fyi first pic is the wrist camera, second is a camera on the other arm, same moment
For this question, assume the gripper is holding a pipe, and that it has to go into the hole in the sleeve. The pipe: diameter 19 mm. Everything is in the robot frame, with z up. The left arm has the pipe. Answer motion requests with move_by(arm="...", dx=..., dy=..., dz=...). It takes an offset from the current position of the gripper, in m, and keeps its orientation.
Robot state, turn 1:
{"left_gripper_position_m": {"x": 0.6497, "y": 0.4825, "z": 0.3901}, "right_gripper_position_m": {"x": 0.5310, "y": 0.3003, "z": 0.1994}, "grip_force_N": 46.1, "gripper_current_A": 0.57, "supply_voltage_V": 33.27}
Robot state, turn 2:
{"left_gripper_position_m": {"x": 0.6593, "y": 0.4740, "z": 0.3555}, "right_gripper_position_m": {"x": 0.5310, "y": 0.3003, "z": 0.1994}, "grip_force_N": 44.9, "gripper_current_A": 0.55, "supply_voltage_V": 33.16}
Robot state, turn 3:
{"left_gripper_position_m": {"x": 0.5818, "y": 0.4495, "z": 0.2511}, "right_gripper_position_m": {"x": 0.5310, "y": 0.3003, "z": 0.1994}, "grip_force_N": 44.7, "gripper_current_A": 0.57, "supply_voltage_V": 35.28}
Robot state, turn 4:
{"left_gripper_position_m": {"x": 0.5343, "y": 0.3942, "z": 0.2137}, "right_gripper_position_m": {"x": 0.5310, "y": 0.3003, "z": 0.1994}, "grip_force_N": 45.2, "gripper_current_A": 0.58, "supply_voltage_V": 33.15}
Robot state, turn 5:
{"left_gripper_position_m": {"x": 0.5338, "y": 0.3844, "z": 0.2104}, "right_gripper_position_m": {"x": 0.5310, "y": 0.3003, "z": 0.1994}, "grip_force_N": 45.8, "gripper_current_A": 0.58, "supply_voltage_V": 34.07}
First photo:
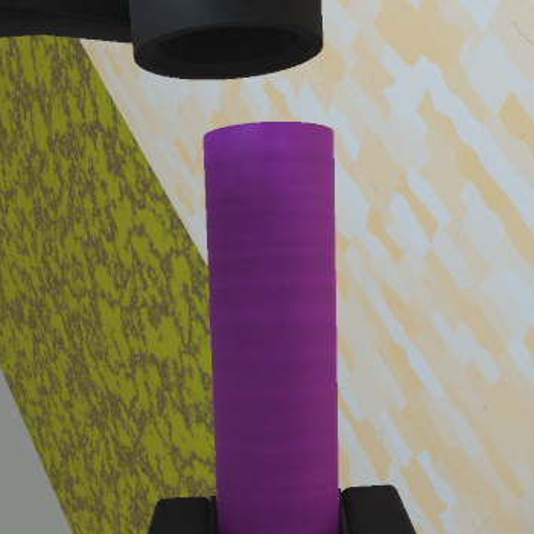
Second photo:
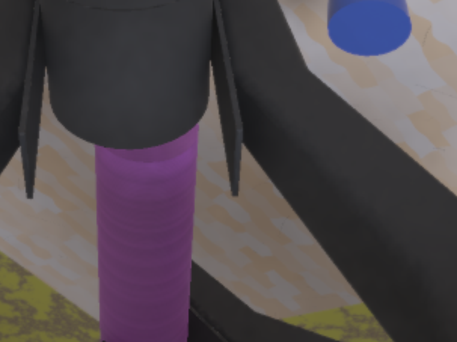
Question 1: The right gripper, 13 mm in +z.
move_by(arm="right", dx=0.0000, dy=0.0000, dz=0.0130)
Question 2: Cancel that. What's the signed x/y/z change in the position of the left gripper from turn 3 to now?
{"x": -0.0480, "y": -0.0651, "z": -0.0407}
